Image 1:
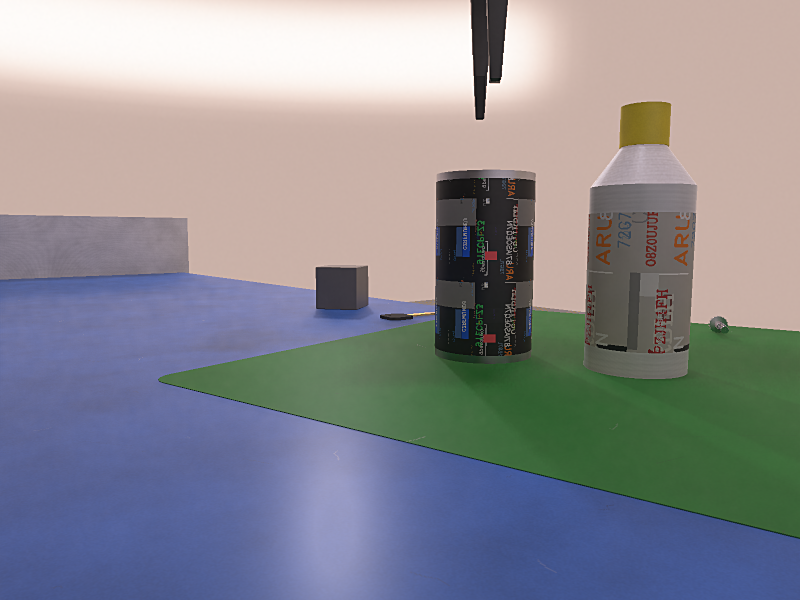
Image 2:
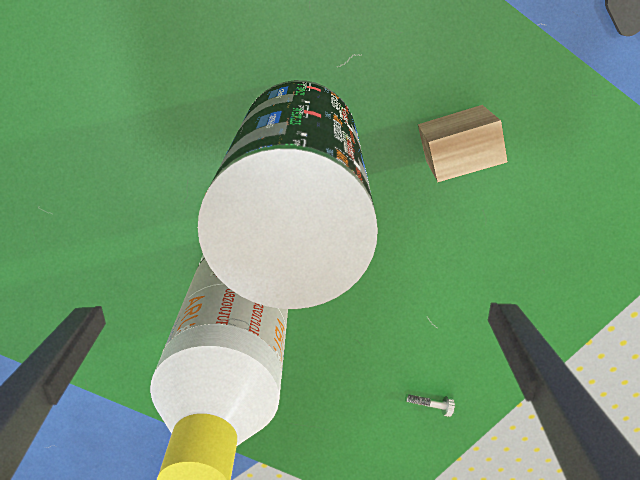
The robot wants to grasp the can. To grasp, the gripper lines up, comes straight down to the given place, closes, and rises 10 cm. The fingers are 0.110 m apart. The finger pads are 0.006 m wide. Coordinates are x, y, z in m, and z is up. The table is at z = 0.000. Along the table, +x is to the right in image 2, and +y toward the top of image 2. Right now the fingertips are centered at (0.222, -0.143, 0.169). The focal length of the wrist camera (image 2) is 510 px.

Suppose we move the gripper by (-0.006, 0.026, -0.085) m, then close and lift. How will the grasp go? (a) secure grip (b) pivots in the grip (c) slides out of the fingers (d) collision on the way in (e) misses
c

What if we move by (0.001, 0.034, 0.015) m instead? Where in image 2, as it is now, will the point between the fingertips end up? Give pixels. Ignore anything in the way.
(296, 229)

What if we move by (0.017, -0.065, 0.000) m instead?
(348, 465)

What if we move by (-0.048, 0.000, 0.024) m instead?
(96, 369)

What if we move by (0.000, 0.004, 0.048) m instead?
(285, 438)

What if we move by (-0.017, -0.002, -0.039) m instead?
(251, 253)

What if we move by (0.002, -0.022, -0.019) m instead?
(306, 332)

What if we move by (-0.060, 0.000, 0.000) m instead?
(85, 312)

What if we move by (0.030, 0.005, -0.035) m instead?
(388, 239)
